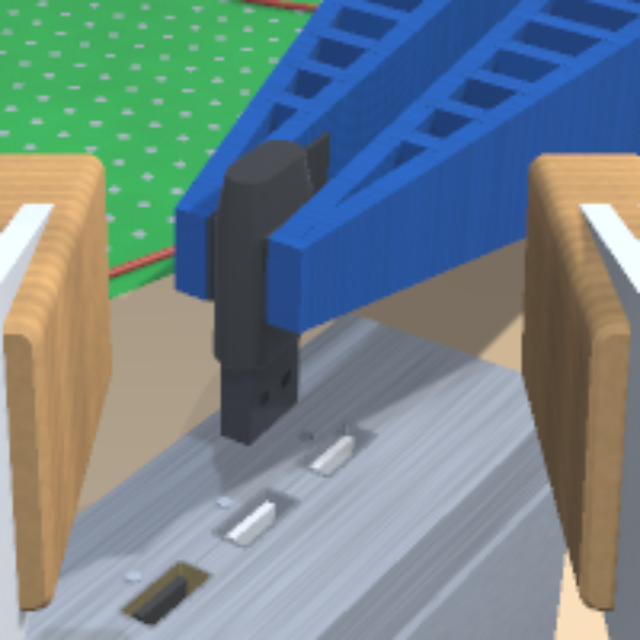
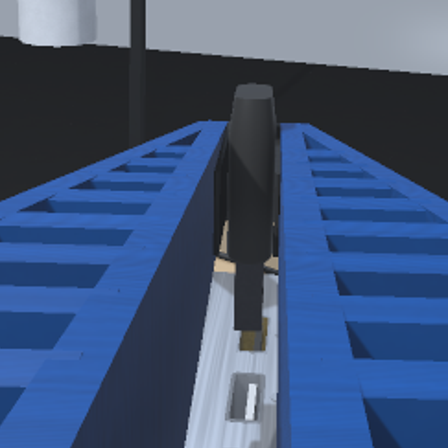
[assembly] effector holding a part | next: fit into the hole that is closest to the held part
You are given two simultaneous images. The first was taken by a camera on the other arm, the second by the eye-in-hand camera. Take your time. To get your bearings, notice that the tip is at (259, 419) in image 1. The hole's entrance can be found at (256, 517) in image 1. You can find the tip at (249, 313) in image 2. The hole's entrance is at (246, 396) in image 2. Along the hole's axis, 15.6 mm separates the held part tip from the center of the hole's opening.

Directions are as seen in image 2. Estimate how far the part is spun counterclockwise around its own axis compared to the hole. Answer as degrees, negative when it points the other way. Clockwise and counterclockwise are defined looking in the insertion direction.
2
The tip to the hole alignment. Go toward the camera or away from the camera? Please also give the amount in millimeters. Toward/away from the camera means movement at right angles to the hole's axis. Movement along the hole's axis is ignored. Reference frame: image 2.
0.0 mm
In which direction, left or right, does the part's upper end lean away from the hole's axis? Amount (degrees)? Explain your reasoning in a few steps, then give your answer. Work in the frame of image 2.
Tip at (249, 313)
30 mm back along its center line: (252, 139)
If it were straight, that would be at (255, 141)
The difference has a component of 3.0 px left
At about 6.32 px/mm, that's 3.0 / 6.32 = 0.5 mm
Its upper end leans asin(0.5 / 30) = 1° that way, so its tip points right
Answer: left, 1°
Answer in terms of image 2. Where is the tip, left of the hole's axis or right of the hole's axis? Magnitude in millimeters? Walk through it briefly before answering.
Tip at (249, 313), hole at (246, 396)
Gap along the axis ≈ 15.6 mm
Pushed straight in, it lands at (245, 396)
Its miss has a component of 0.2 px left
Scale that way ≈ 5.87 px/mm
Offset = 0.2 / 5.87 = 0.0 mm
Answer: 0.0 mm
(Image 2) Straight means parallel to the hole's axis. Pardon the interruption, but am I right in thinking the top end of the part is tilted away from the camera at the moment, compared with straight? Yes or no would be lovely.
Yes
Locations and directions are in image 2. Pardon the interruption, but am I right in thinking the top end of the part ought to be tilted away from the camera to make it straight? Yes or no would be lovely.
No
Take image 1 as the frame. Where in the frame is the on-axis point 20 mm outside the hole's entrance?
(260, 390)
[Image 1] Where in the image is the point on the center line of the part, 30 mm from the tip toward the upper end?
(263, 218)
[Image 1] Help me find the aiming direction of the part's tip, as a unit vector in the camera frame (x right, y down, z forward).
[-0.03, 0.85, 0.53]
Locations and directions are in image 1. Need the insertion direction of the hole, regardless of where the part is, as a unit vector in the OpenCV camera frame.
[-0.04, 0.87, 0.49]
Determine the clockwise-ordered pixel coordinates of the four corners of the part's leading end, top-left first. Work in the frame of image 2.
(237, 296), (263, 297), (261, 332), (233, 331)
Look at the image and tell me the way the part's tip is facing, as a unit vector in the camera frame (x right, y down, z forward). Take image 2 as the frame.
[-0.02, 0.98, 0.18]
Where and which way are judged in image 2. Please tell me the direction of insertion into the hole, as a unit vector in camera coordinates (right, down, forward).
[-0.04, 0.98, 0.22]
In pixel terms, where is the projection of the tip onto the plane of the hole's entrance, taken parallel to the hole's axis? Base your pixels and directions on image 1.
(256, 517)
